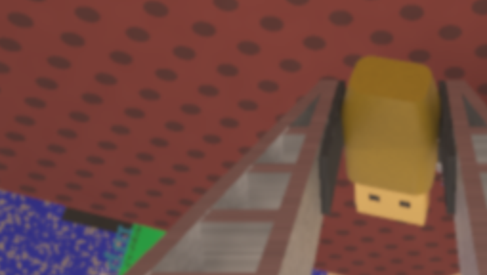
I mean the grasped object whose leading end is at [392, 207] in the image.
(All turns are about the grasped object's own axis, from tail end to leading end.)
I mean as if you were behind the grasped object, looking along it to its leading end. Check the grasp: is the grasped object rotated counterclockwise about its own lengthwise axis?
No
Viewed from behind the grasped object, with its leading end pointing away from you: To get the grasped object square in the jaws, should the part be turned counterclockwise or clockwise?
Counterclockwise
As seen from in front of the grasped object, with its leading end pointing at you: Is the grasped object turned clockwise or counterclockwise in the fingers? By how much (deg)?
Counterclockwise, 13 degrees
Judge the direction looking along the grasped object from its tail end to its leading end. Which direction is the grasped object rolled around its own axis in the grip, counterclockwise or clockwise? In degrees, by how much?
Clockwise, 13 degrees
